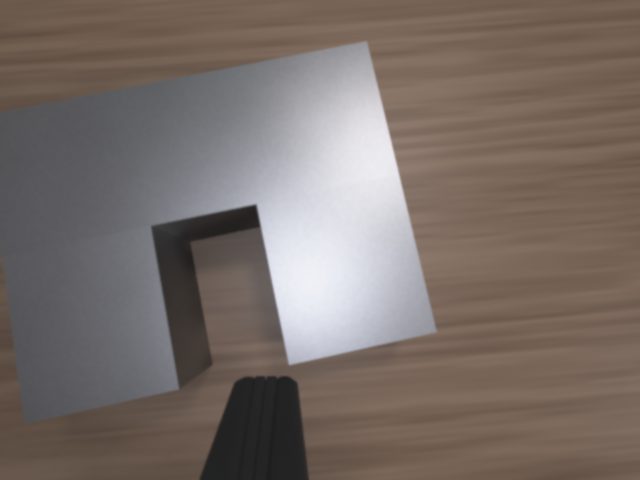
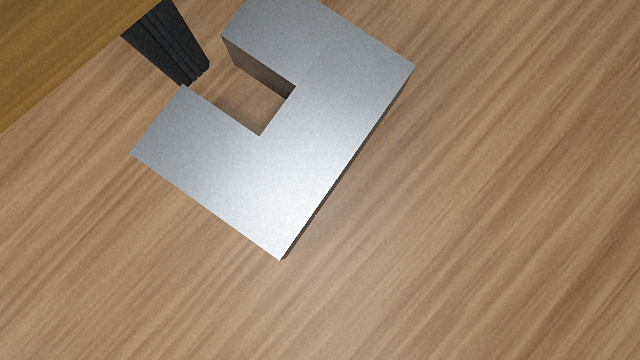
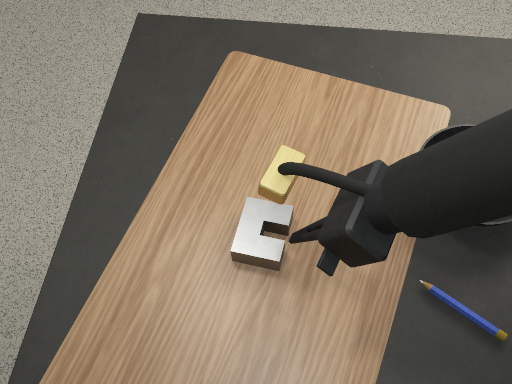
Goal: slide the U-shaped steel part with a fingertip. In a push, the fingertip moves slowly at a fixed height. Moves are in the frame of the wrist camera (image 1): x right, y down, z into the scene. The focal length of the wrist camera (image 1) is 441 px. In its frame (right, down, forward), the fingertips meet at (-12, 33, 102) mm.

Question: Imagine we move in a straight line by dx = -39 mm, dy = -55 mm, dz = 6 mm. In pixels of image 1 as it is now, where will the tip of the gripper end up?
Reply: (111, 151)

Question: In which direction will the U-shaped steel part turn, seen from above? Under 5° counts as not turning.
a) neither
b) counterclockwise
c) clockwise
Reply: c

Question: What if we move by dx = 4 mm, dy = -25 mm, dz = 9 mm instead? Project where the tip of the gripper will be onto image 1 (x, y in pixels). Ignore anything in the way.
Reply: (285, 272)

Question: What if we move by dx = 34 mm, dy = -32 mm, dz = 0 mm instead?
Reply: (413, 246)

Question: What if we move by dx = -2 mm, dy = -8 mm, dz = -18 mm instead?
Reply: (243, 374)

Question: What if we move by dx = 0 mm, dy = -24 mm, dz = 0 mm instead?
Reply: (266, 281)
